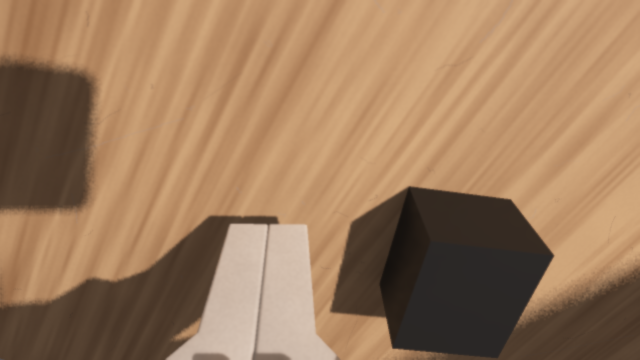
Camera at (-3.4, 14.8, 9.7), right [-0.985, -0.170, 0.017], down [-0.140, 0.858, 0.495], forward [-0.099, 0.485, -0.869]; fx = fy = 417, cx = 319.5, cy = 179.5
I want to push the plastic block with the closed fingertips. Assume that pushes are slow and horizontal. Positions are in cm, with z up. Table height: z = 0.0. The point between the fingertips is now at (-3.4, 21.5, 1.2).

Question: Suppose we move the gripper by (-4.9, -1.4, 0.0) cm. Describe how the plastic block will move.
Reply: It slides, and turns clockwise by about 45° (seen from above).
